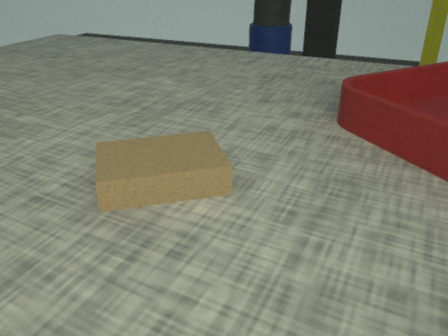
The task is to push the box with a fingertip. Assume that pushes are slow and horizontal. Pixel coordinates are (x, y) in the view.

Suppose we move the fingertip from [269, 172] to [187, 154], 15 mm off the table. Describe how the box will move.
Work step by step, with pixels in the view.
In the view, it goes mostly left.
The center of mass is at [160, 167].
The push's line passes above the center of mass.
Pushing left, above the center of mass, turns it counterclockwise.
Answer: It slides, and turns counterclockwise by about 20° (seen from above).
